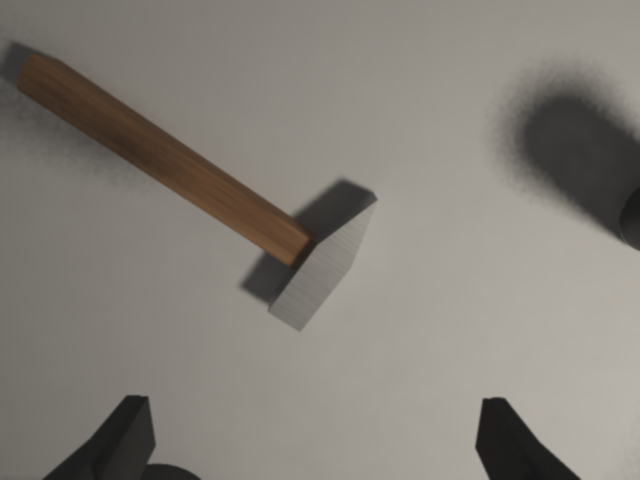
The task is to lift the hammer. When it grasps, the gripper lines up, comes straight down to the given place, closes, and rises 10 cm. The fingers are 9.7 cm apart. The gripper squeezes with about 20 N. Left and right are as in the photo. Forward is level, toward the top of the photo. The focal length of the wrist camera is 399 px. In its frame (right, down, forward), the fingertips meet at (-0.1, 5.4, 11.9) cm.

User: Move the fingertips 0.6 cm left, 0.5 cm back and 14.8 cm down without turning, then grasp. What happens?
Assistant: It's held firmly, and lifts cleanly.

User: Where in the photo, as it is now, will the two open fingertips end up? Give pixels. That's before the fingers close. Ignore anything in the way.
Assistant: (235, 259) and (383, 260)

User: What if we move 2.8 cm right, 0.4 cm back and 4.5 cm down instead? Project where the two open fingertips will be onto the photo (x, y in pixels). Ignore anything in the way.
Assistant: (267, 345) and (504, 347)
